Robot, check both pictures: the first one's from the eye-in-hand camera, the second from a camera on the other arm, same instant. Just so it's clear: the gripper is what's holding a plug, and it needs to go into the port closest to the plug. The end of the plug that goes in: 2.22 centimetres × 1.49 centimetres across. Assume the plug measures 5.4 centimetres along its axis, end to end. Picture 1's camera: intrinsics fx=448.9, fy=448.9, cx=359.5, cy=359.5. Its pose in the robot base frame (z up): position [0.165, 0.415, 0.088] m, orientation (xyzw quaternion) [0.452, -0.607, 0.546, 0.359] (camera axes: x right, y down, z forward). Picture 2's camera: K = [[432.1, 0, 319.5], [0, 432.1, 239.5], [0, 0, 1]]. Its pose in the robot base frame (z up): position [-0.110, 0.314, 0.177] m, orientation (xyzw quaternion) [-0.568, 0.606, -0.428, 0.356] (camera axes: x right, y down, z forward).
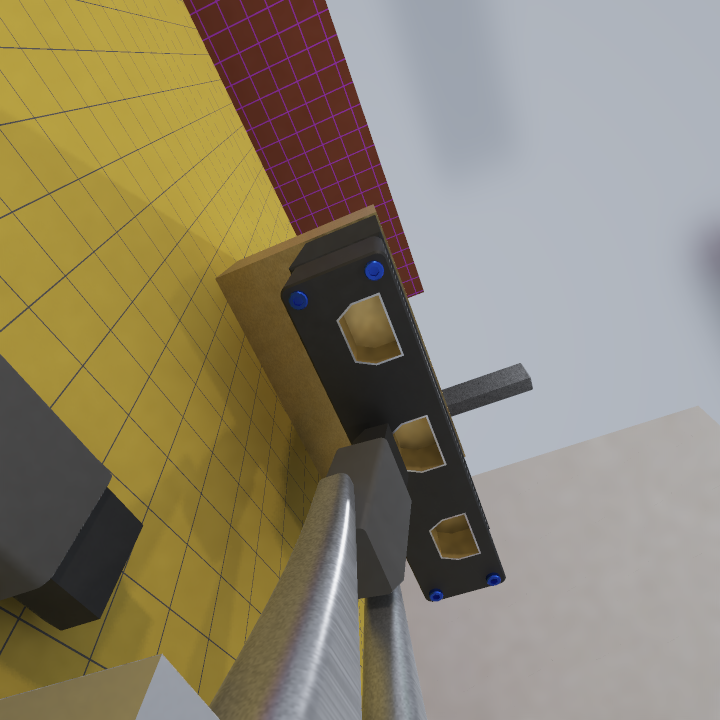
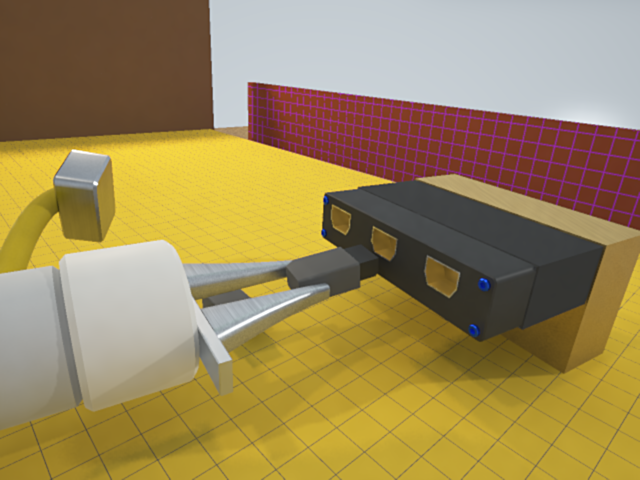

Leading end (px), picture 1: [379, 453]
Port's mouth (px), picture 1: [416, 447]
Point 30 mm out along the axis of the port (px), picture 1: [427, 501]
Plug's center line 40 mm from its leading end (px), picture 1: [362, 528]
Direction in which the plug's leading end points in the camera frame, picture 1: [0.17, -0.34, 0.92]
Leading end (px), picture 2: [369, 260]
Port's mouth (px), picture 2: [383, 244]
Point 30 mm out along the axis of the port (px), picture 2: [344, 252]
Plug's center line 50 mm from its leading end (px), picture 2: [299, 281]
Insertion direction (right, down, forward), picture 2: [0.85, -0.15, 0.50]
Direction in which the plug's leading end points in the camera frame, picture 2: [0.91, -0.24, 0.35]
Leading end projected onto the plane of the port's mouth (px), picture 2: [375, 259]
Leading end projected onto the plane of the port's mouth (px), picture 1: [379, 446]
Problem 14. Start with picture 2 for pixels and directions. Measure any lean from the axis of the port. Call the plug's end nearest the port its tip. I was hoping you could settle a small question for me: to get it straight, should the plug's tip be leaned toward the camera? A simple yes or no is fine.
No
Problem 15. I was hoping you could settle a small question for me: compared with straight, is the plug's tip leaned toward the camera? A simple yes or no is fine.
Yes
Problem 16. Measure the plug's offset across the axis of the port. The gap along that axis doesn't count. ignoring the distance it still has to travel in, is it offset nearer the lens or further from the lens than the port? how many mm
further from the lens, 11.3 mm
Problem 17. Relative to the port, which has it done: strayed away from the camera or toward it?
away
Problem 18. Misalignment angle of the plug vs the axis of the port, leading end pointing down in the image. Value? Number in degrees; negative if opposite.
-4
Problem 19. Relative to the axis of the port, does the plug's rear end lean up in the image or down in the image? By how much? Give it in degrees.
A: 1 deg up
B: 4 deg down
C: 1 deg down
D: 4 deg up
B
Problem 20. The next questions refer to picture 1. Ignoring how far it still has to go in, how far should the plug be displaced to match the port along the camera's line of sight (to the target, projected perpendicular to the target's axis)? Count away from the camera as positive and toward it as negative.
+2.6 mm
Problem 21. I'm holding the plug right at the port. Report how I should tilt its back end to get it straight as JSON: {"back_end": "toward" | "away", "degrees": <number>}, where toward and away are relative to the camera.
{"back_end": "away", "degrees": 5}
